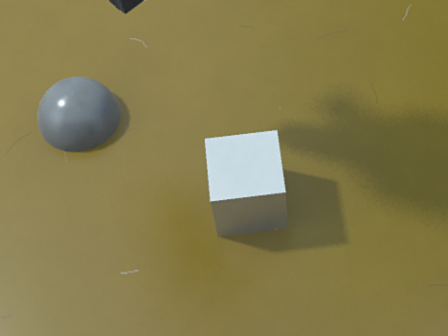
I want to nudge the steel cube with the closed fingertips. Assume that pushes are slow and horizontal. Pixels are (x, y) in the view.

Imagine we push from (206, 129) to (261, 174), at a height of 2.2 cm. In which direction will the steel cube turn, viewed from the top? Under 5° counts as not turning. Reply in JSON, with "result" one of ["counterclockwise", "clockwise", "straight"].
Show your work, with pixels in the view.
In the view, it goes mostly right.
The center of mass is at (247, 184).
The push's line passes above the center of mass.
Pushing right, above the center of mass, turns it clockwise.
Answer: {"result": "clockwise"}
